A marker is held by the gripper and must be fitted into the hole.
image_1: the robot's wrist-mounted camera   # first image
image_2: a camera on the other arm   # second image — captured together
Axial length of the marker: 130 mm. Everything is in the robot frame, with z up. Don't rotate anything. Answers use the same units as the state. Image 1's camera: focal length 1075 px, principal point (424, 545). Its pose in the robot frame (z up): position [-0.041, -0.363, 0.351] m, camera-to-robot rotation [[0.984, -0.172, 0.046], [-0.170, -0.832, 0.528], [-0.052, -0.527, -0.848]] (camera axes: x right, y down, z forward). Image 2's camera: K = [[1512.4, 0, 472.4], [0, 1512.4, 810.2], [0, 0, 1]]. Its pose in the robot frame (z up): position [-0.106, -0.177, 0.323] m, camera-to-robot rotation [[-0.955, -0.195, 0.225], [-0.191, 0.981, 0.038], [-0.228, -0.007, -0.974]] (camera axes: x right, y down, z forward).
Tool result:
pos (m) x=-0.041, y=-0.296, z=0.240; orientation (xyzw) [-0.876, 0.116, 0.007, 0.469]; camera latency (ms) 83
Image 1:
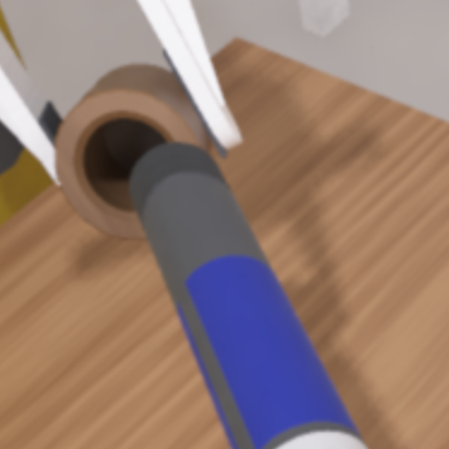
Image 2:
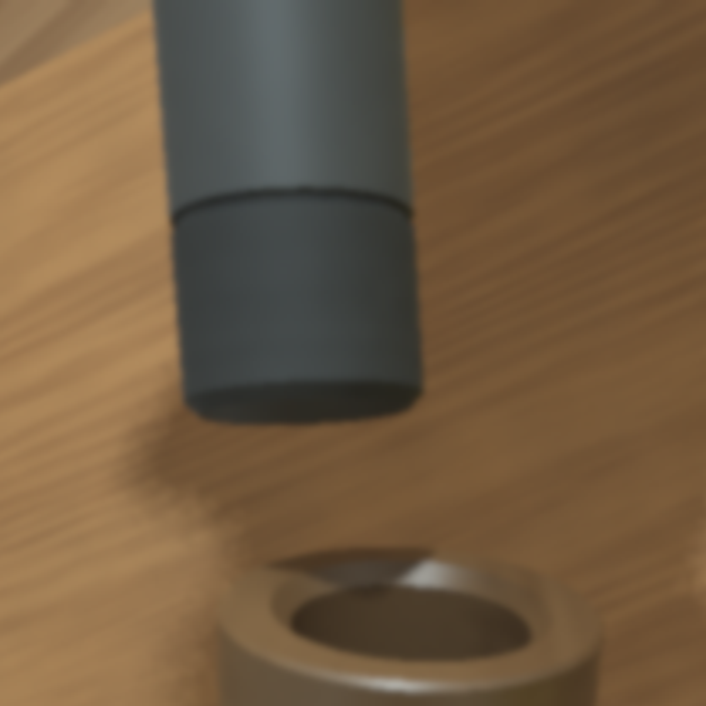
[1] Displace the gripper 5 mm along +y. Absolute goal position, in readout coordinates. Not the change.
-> x=-0.041, y=-0.291, z=0.240
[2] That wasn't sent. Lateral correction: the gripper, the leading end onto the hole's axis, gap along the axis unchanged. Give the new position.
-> x=-0.050, y=-0.295, z=0.242
